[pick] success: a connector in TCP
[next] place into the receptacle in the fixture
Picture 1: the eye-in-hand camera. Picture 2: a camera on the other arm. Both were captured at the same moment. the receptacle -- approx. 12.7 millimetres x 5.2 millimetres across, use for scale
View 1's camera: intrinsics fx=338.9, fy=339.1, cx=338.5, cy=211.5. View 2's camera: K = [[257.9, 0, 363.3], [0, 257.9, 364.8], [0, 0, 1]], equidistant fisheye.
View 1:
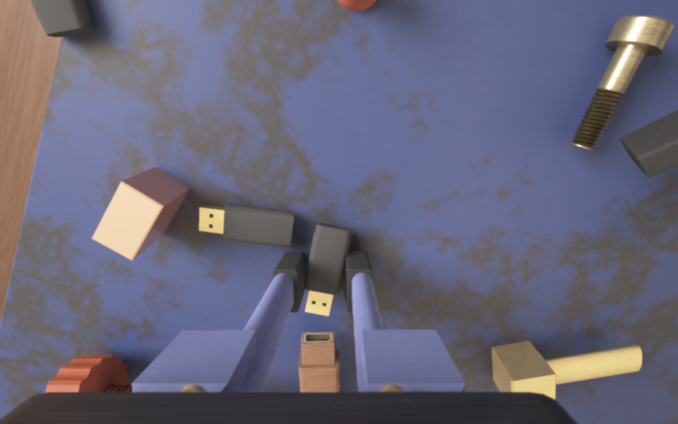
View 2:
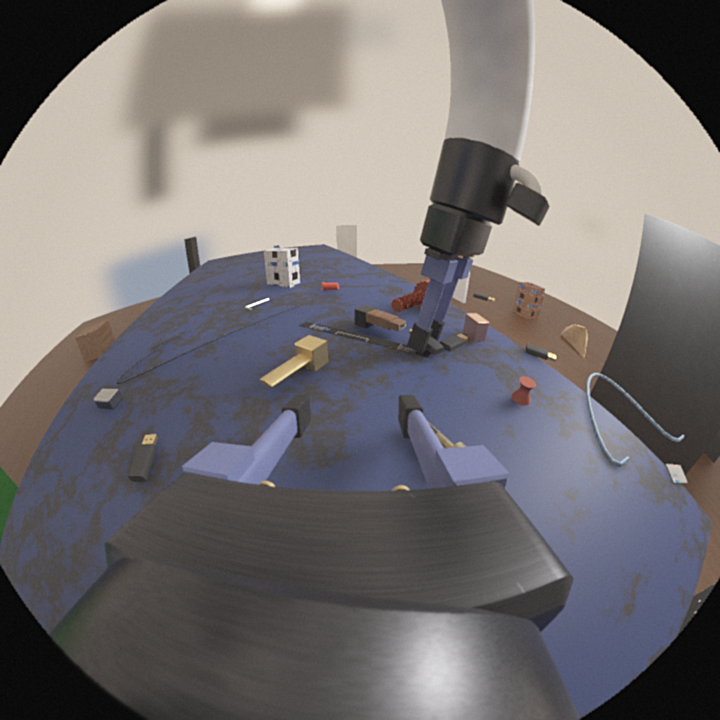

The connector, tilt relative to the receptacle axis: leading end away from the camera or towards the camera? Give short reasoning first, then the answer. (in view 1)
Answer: If it were straight, the connector would be seen about 54° from end-on
It's seen about 64° from end-on
Its tail end leans 64 - 54 = 10° away from the camera, so its leading end points towards the camera
=> Towards
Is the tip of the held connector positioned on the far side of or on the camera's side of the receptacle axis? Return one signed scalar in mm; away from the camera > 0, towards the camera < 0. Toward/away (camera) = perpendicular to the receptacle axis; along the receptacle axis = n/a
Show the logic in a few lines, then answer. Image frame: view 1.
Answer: View 1: leading end at (317, 312), receptacle at (318, 337)
View 2: leading end at (412, 330), receptacle at (402, 326)
Let g be the gap along the axis, d the offset away from view 1's camera, and s the offset to the right in view 1
s ≈ 0.1 mm
In view 1 it looks 11.8 mm out along the axis: 0.77 g + 0.64 d = 11.8
In view 2 it looks 0.7 mm across the axis (down is positive): 0.85 d + 0.52 s = 0.7
Solving: g = 14.7 mm, d = 0.8 mm
=> +0.8
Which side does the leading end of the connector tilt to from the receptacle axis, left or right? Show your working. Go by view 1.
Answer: Leading end at (317, 312)
30 mm back along its center line: (328, 254)
If it were straight, that would be at (314, 257)
The difference has a component of 14.6 px right
At about 2.12 px/mm, that's 14.6 / 2.12 = 6.9 mm
Its tail end leans asin(6.9 / 30) = 13° that way, so its leading end points left
=> Left
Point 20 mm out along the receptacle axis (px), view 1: (316, 303)
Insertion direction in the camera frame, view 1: [0.02, 0.94, 0.33]
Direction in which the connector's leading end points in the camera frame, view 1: [-0.20, 0.97, 0.16]
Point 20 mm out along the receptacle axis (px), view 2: (416, 331)
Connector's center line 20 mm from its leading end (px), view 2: (424, 339)
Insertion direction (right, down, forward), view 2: [-0.75, -0.37, 0.56]
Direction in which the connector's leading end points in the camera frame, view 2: [-0.57, -0.58, 0.58]
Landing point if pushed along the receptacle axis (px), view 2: (402, 326)
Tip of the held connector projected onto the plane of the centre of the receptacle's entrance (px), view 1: (318, 336)
